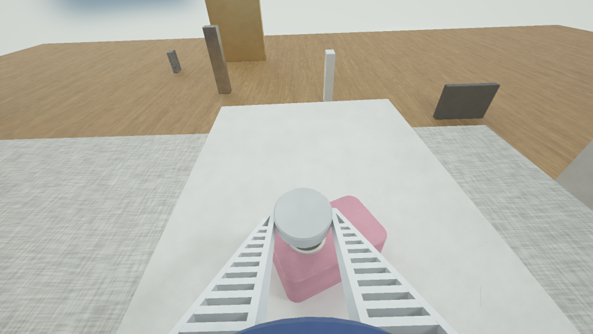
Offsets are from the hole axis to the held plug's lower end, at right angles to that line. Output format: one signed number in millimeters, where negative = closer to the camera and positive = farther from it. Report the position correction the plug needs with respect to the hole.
8.8
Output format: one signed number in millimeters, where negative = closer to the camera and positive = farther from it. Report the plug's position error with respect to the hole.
-8.8
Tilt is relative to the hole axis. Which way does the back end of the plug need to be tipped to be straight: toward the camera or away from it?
The back end needs to be tipped away from the camera.
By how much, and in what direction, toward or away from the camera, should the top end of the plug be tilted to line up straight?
11° away from the camera
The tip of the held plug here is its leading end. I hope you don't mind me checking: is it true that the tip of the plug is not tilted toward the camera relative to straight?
Yes
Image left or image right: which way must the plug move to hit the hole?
Image right
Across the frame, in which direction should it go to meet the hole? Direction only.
right
